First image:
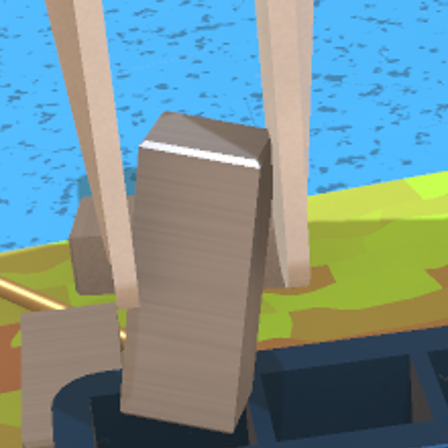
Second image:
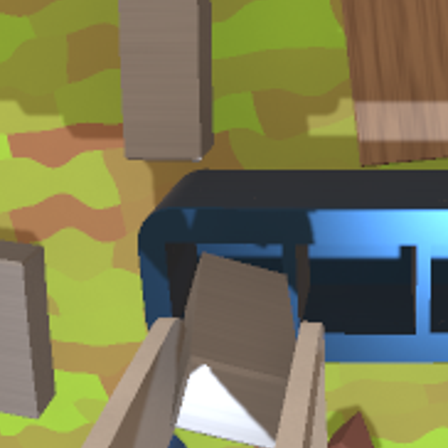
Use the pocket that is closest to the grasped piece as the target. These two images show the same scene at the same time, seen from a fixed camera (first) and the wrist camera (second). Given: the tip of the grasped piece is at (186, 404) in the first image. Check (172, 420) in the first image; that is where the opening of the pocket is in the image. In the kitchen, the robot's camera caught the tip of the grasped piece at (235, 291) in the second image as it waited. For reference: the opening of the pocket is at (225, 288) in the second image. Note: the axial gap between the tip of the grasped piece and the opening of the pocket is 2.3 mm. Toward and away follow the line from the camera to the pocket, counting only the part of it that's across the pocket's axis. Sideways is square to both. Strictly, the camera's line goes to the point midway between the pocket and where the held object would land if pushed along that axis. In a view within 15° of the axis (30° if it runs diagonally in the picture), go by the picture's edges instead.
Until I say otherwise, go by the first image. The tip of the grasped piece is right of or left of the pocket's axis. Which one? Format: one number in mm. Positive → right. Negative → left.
2.7

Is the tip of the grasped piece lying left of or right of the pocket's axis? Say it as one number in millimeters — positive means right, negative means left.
2.7

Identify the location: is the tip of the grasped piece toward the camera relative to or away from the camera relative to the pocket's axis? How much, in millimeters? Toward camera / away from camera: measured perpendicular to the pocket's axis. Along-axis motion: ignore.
0.6 mm away

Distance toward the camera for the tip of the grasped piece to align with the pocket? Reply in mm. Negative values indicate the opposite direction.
0.6

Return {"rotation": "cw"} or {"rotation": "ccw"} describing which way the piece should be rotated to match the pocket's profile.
{"rotation": "ccw"}

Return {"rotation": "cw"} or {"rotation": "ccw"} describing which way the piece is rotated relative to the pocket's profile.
{"rotation": "cw"}
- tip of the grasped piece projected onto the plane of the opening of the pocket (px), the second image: (237, 286)

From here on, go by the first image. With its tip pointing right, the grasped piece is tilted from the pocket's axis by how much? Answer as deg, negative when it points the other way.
-10.0

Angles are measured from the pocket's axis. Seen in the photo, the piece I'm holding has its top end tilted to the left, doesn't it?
No
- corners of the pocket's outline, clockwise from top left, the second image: (164, 242), (281, 244), (285, 333), (173, 329)
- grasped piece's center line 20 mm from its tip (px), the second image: (235, 330)
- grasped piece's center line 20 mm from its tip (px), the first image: (195, 300)
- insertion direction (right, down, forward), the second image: [0.00, -0.22, 0.98]
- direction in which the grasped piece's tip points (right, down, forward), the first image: [-0.13, 0.87, 0.47]
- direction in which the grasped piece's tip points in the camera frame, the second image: [-0.17, -0.20, 0.96]
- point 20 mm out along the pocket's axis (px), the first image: (159, 318)

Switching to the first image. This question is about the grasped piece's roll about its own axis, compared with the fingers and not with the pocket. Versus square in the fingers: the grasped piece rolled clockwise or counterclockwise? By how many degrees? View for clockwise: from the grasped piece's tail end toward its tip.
19.3° clockwise
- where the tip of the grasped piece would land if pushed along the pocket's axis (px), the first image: (187, 416)
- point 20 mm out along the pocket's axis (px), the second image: (207, 328)
